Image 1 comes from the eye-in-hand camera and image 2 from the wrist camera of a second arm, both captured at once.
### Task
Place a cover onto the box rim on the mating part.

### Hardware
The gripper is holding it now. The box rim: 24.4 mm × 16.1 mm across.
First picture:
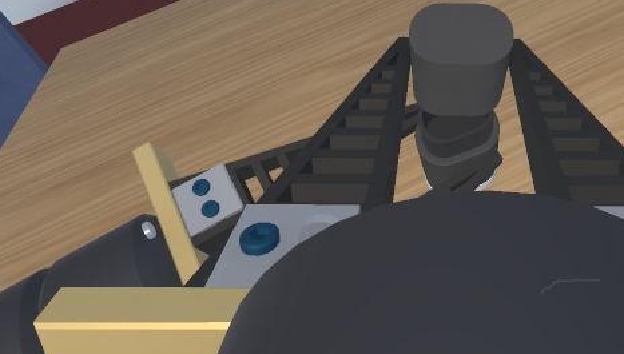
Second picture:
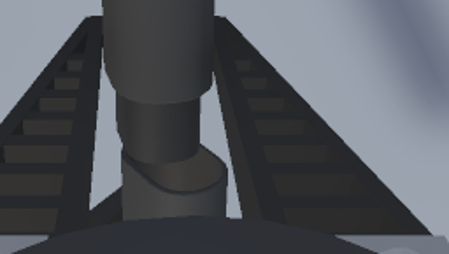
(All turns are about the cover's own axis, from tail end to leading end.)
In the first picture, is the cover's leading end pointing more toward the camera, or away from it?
away
